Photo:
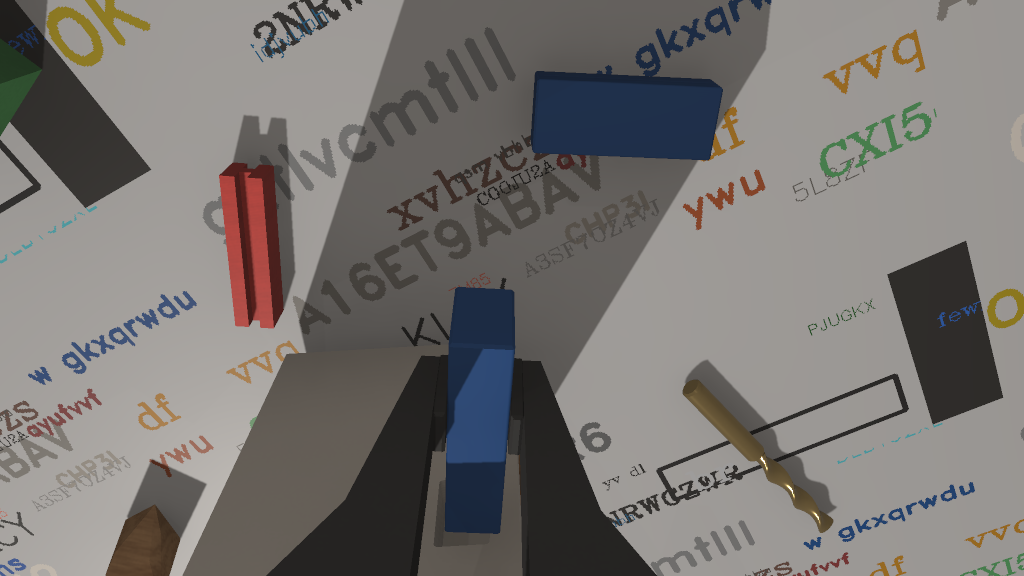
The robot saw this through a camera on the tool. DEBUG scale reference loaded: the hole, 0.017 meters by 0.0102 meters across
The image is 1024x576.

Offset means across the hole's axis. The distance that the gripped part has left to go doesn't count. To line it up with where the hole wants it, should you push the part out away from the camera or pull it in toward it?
Push out
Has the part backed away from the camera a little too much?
No
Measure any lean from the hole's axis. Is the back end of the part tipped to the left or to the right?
right
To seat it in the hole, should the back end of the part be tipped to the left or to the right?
left
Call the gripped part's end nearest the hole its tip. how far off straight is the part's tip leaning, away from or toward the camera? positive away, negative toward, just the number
+4.3°
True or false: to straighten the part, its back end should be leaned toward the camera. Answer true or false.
false
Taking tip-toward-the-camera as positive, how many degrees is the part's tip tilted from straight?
-4.3 degrees
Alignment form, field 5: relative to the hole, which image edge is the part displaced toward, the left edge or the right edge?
Right edge
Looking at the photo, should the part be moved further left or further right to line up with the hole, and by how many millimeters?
Further left, 2 mm
